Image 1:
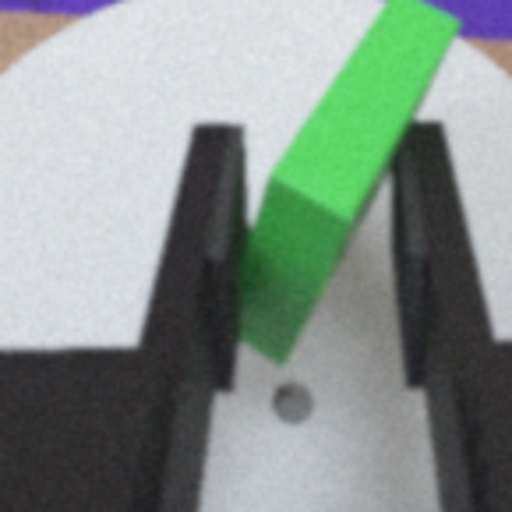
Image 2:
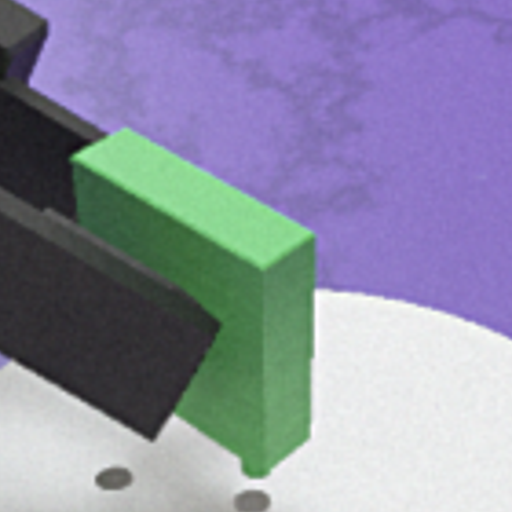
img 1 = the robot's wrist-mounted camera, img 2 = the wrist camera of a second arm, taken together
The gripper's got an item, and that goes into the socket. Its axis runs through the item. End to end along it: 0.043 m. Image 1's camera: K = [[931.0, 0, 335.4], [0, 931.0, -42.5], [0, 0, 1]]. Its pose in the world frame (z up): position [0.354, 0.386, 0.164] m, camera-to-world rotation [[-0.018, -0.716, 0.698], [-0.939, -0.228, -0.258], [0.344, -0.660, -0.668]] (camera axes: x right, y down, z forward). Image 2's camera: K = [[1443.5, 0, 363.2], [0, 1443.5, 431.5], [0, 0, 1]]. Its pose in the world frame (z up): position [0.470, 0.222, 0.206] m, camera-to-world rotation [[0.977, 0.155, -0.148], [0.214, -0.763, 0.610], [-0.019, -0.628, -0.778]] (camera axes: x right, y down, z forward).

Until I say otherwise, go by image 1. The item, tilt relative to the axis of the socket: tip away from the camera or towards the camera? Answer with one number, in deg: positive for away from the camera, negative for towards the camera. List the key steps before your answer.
If it were straight, the item would be seen about 26° from end-on
It's seen about 30° from end-on
Its tail end leans 30 - 26 = 4° away from the camera, so its tip points towards the camera
So: -4

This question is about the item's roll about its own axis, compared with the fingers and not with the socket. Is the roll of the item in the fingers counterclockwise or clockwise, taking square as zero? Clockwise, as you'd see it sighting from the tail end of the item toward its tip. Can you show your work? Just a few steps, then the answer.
Across its tip, its midline runs from (287, 262) to (314, 278)
Square in the fingers, that would run from (285, 268) to (316, 271)
So it's rolled about 27° clockwise
So: Clockwise

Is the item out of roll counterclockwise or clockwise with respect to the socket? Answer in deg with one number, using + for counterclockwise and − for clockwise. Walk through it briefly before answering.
Across its tip, its midline runs from (287, 262) to (314, 278)
Matched to the socket, that would run from (285, 268) to (316, 271)
So it's rolled about 28° clockwise
So: -28

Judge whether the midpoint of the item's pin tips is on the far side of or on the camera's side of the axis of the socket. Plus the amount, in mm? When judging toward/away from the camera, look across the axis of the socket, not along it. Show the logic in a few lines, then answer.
Image 1: tip at (300, 270), socket at (293, 327)
Image 2: tip at (202, 433), socket at (182, 490)
Let g be the gap along the axis, d the offset away from image 1's camera, and s the offset to the right in image 1
s ≈ -0.6 mm
In image 1 it looks 7.7 mm out along the axis: 0.39 g + 0.92 d = 7.7
In image 2 it looks 8.0 mm out along the axis: 0.77 g - 0.32 d - 0.56 s = 8.0
Solving: g = 11.4 mm, d = 3.5 mm
So: 3.5 mm to the far side
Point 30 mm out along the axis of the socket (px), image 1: (312, 230)
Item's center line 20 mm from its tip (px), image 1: (331, 195)
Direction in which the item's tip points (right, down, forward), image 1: [-0.23, 0.71, 0.67]
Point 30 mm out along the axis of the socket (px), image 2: (173, 324)
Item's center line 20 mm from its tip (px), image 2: (197, 330)
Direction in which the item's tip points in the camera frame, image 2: [-0.04, 0.71, 0.70]
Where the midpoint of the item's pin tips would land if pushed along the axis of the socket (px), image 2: (205, 493)
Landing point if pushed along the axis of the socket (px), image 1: (294, 304)

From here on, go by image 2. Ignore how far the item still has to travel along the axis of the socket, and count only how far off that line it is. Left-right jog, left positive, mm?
3.3 mm

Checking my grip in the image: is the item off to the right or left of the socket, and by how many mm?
Right, 3.3 mm

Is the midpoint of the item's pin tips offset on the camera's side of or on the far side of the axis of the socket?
Camera's side

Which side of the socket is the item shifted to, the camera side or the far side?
The camera side, 1.2 mm.
